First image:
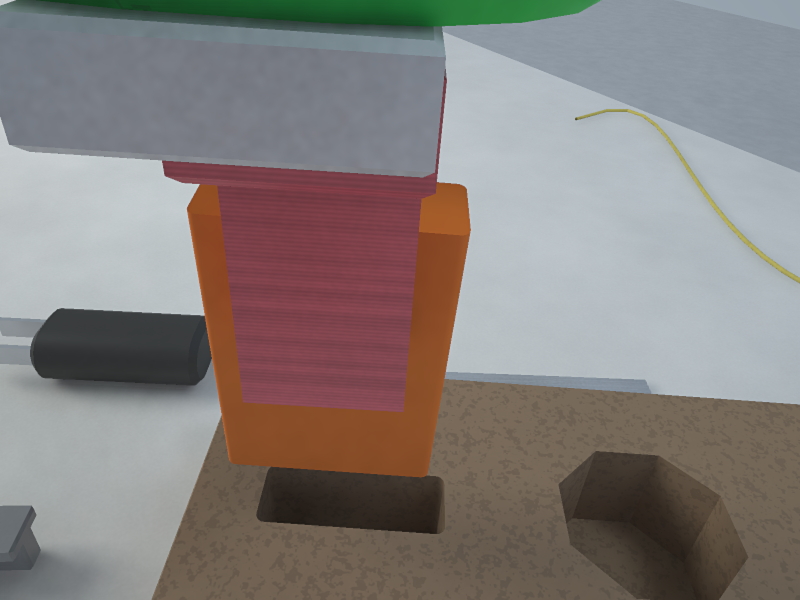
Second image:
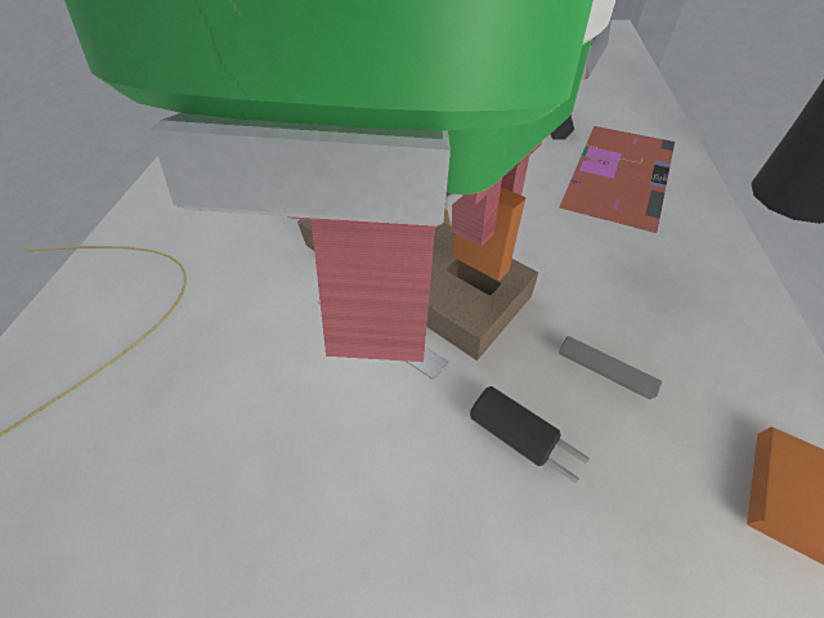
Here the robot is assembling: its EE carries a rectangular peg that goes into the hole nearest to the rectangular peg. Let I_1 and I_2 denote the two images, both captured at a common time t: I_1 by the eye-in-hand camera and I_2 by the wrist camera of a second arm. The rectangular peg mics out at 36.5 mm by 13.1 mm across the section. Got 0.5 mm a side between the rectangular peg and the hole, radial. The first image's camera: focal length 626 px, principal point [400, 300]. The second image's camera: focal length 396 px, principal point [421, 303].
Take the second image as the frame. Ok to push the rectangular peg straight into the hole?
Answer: No. Swing the rectangular peg's tail end 4.8 deg closer to the camera, pivoting on its lower end. Move the rectangular peg 3.7 mm left and 2.1 mm farther from the camera. Then slide it straight in.
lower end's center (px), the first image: [332, 441]
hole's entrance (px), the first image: [353, 497]
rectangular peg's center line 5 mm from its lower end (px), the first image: [332, 424]
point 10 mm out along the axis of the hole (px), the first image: [354, 465]
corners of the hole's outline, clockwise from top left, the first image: [269, 464], [444, 476], [445, 534], [254, 521]
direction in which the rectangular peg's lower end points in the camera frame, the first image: [-0.07, 0.76, 0.64]
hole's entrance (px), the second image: [473, 276]
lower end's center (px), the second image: [480, 262]
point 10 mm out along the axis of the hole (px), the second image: [474, 266]
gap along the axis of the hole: 16.6 mm
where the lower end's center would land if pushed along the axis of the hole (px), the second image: [478, 279]
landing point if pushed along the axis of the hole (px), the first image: [332, 496]
